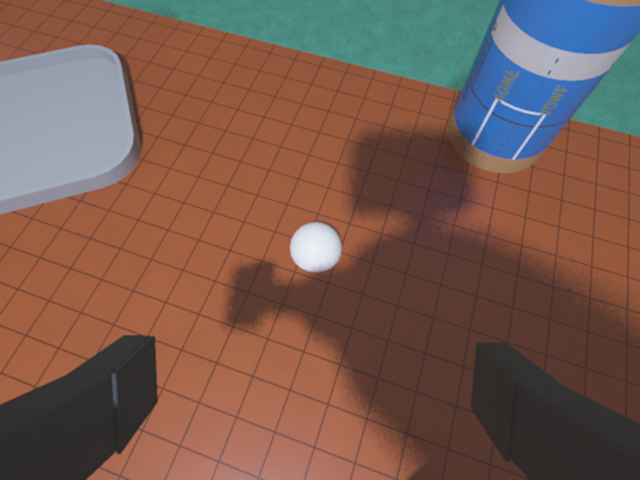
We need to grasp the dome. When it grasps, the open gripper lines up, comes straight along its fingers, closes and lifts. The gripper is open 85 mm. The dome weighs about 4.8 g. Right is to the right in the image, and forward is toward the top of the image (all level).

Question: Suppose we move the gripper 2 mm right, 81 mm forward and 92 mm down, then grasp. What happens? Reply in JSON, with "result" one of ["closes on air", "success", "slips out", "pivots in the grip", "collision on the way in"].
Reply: {"result": "closes on air"}

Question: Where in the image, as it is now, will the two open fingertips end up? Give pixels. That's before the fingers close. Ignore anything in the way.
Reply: (242, 243) and (394, 246)

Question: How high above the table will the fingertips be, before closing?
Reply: 19 mm

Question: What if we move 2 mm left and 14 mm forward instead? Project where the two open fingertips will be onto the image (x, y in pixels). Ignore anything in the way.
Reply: (159, 318) and (458, 324)
